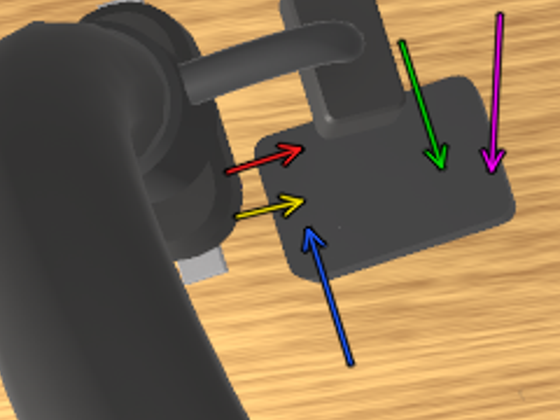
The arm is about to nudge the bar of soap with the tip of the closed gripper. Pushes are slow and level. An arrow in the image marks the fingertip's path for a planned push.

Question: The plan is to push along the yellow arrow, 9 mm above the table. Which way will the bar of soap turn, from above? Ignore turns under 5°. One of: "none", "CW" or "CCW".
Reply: none
